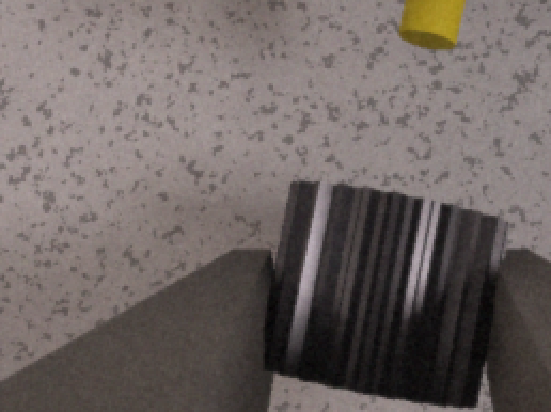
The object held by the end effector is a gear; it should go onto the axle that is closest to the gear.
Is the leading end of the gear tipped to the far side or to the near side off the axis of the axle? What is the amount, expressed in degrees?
2 degrees to the near side

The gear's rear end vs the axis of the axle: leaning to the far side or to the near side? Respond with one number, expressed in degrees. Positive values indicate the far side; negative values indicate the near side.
2

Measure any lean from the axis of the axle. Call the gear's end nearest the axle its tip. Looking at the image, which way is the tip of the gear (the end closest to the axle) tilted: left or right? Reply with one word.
left

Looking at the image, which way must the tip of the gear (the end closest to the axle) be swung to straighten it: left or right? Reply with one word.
right

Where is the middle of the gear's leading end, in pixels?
(400, 204)

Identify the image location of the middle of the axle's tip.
(426, 40)

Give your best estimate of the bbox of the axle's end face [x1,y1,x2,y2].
[398, 30, 455, 50]

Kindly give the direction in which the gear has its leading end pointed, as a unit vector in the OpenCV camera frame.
[0.19, -0.98, 0.06]

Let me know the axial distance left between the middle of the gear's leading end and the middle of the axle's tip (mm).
20

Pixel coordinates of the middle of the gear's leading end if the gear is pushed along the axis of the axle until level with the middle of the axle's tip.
(435, 42)
